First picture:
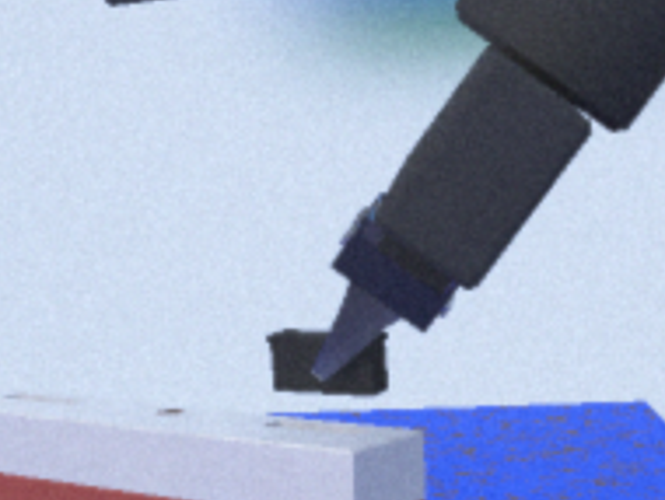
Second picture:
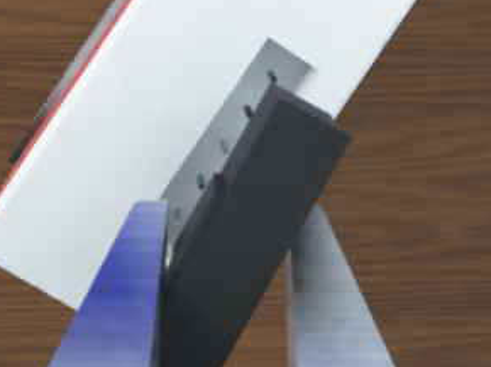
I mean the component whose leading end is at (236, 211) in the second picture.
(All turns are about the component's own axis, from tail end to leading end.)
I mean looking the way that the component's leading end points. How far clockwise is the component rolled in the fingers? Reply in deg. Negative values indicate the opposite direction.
27.5
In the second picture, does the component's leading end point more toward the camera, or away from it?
Away
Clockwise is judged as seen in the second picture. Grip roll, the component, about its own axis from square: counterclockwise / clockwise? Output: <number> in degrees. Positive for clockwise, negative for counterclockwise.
27.5
